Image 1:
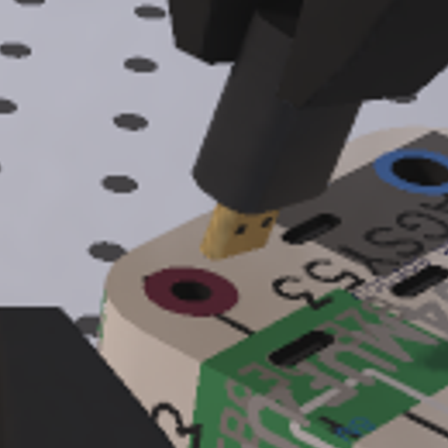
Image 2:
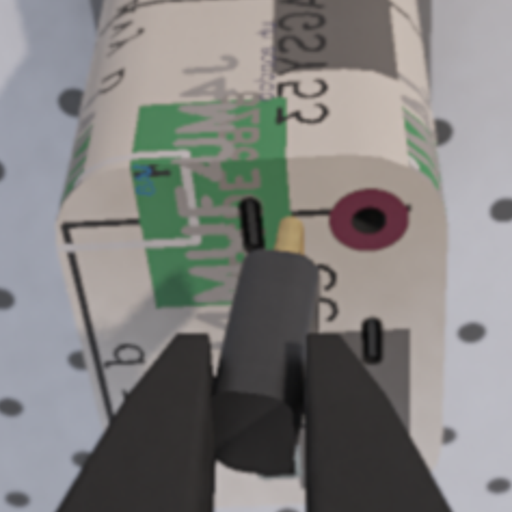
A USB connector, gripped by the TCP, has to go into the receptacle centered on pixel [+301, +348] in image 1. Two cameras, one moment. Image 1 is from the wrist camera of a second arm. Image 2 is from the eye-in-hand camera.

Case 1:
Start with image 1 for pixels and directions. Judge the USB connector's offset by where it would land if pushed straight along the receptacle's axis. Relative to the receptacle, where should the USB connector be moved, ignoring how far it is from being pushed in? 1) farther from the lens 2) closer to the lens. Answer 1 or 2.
1
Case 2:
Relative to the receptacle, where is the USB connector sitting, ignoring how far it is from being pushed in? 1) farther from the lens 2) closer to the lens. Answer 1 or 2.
2
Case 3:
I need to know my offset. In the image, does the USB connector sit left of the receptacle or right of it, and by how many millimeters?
Left of it, 7.8 mm
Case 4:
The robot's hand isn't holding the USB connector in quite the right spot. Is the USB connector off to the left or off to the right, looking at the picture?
It's off to the left.
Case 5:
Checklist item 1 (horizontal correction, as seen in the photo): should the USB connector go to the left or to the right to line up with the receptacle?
Right
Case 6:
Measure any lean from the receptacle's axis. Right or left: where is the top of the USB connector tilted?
right
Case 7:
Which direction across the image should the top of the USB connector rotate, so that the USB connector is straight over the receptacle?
Left
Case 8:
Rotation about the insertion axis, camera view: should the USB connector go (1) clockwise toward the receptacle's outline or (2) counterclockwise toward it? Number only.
2
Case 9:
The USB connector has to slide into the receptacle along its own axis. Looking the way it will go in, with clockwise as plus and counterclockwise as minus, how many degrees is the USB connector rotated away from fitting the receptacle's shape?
+4°
